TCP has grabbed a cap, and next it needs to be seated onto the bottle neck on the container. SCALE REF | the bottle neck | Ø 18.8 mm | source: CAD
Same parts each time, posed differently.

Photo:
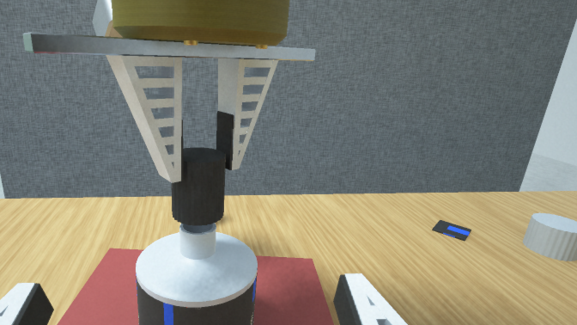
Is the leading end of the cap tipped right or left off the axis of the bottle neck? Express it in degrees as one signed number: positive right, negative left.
0
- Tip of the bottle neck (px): (198, 225)
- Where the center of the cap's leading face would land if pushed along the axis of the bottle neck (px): (198, 225)

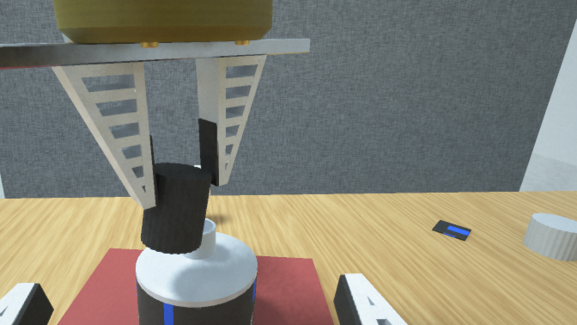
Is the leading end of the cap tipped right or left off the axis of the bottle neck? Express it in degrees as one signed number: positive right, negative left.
-8
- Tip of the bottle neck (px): (198, 225)
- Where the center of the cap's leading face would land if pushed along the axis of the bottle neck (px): (171, 253)

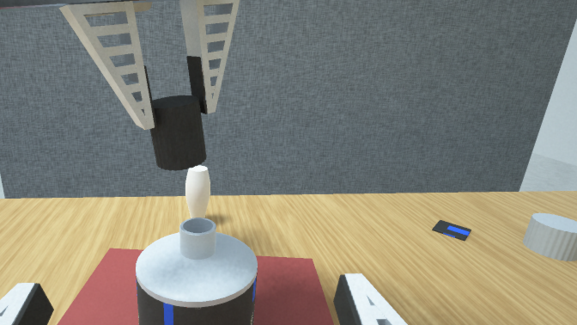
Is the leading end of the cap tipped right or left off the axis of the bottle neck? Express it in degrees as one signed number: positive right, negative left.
8
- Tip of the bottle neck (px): (198, 225)
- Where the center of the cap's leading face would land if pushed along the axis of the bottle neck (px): (182, 212)

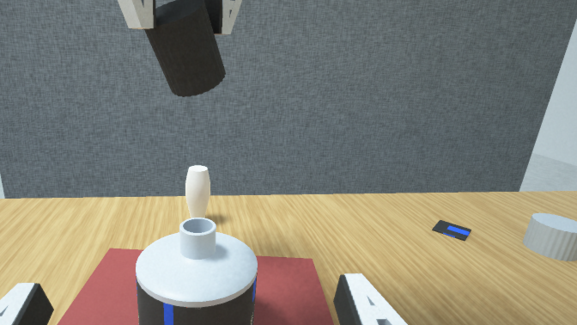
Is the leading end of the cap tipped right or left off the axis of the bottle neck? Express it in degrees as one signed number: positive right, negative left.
19
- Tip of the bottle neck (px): (198, 225)
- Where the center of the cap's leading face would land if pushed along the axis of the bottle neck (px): (197, 222)

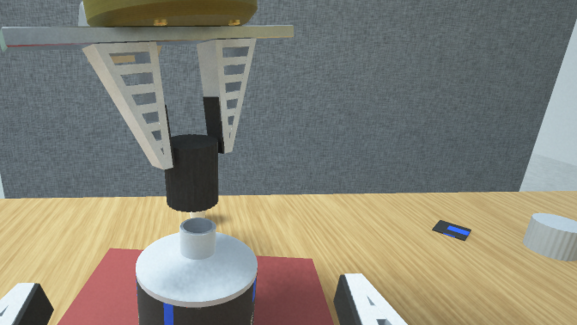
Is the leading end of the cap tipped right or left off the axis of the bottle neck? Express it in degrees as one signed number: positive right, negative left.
2
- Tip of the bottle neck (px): (198, 225)
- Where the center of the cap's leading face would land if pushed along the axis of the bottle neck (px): (192, 223)

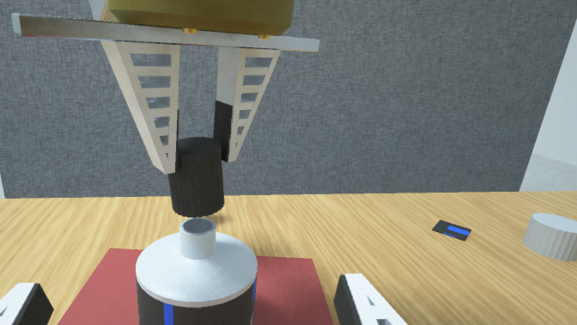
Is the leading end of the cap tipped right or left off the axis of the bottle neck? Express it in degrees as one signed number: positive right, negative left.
6
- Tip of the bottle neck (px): (198, 225)
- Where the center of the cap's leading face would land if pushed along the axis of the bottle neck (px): (198, 225)

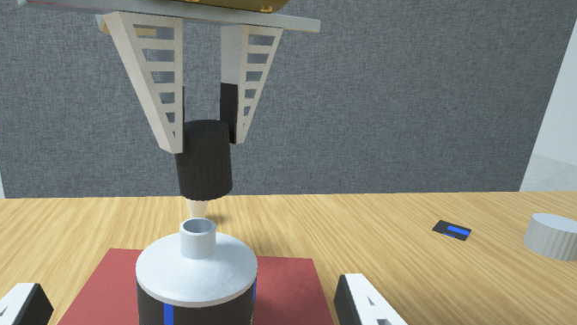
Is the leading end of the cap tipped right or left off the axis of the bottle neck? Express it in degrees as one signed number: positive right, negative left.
6
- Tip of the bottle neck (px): (198, 225)
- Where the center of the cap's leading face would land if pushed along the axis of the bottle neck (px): (205, 225)

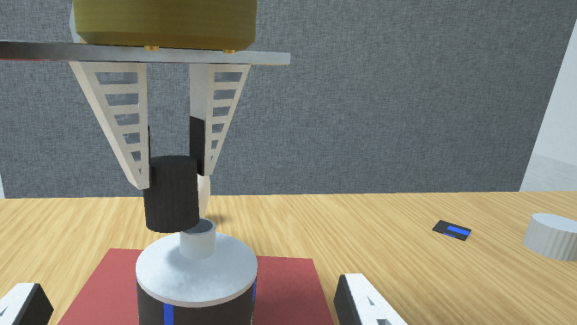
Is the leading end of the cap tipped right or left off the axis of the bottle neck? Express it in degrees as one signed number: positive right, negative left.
3
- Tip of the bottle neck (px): (198, 225)
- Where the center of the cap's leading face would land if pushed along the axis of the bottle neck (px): (173, 229)
